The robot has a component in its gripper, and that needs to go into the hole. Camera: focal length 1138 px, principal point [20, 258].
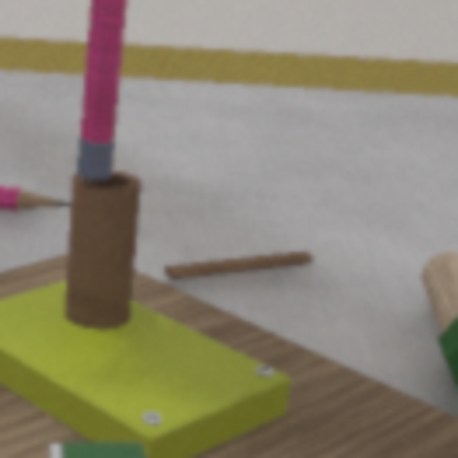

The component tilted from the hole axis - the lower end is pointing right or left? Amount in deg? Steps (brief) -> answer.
Lower end at [94, 175]
30 mm back along its center line: [102, 76]
If it were straight, that would be at [100, 75]
The difference has a component of 1.9 px right
At about 3.5 px/mm, that's 1.9 / 3.5 = 0.5 mm
Its back end leans asin(0.5 / 30) = 1° that way, so its lower end points left
=> Left, 1°
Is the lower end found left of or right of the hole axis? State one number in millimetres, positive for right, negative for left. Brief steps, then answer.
Lower end at [94, 175], hole at [106, 180]
Gap along the axis ≈ 3.5 mm
Pushed straight in, it lands at [93, 186]
Its miss has a component of 12.8 px left
Scale that way ≈ 3.33 px/mm
Offset = 12.8 / 3.33 = 3.8 mm
=> -3.8
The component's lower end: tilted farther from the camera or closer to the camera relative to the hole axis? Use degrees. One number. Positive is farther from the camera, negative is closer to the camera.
+2
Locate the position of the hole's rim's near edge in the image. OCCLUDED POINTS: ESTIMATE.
[106, 187]
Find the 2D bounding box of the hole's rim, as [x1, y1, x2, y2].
[84, 173, 128, 187]
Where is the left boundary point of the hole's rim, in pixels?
[84, 178]
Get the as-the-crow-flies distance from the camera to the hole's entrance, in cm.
34.7 cm
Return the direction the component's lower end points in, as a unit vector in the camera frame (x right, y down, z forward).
[-0.05, 0.91, 0.41]
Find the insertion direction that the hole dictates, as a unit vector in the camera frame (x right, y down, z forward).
[-0.04, 0.93, 0.38]
